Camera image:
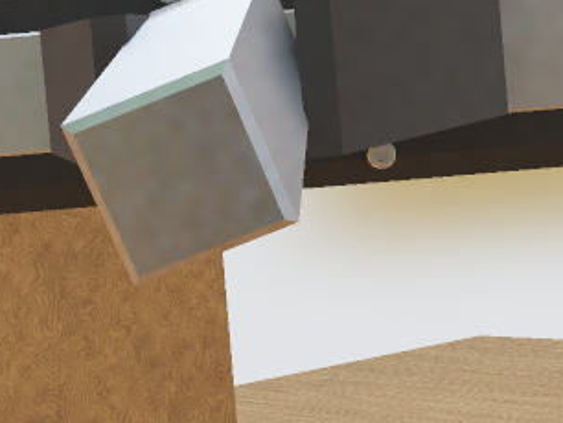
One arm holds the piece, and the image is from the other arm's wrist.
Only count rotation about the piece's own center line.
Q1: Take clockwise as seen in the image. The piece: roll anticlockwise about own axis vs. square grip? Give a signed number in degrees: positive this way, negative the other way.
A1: 17
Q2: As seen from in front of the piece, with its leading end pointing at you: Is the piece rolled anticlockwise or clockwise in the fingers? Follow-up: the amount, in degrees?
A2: anticlockwise, 17°
